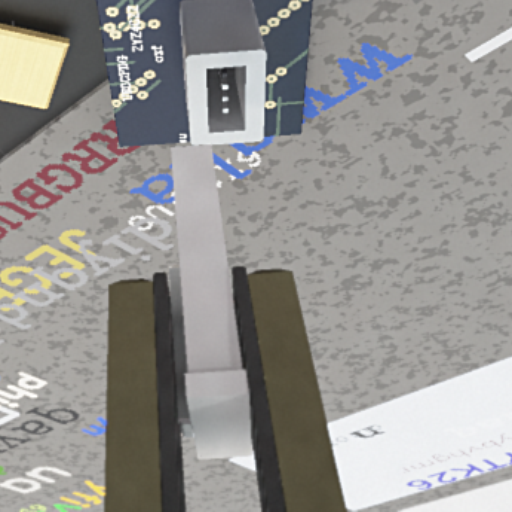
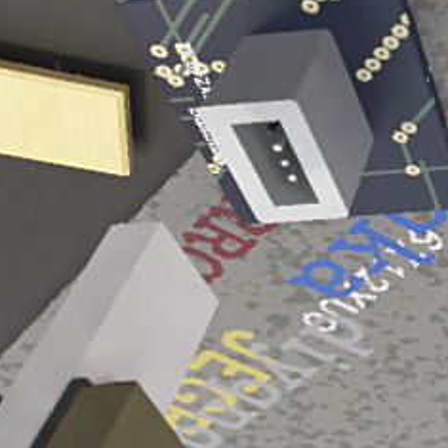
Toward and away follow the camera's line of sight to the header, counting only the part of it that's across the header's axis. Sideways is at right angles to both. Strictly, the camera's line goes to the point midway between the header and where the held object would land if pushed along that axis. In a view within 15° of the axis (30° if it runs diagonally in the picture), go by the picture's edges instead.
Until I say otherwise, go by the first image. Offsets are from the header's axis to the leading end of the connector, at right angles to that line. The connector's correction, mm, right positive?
5.8 mm
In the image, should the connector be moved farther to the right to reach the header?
Yes
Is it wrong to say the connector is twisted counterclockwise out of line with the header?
No
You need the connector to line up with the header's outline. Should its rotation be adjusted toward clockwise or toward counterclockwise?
It should be adjusted toward clockwise.
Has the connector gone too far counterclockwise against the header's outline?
Yes
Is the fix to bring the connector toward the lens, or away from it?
Away from the lens, 1.6 mm.
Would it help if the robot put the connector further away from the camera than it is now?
Yes
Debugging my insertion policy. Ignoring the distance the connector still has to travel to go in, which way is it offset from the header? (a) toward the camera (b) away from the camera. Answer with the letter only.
a
